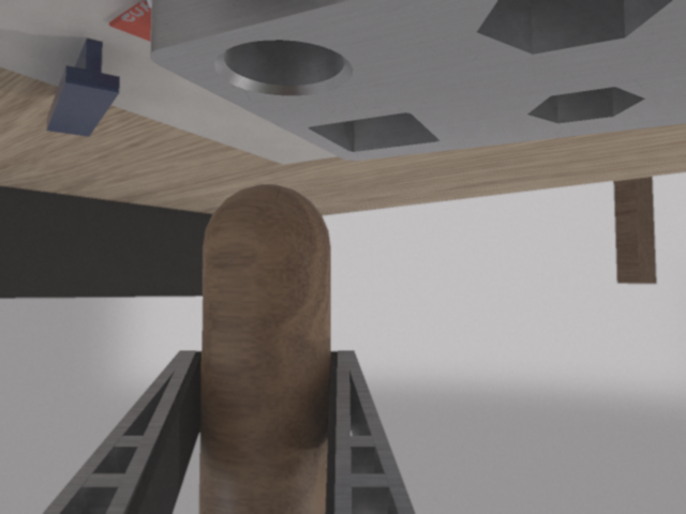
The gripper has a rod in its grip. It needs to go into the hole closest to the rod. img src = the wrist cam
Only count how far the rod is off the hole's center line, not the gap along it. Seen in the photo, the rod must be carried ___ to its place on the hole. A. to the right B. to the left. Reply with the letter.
A
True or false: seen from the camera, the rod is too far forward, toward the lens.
True
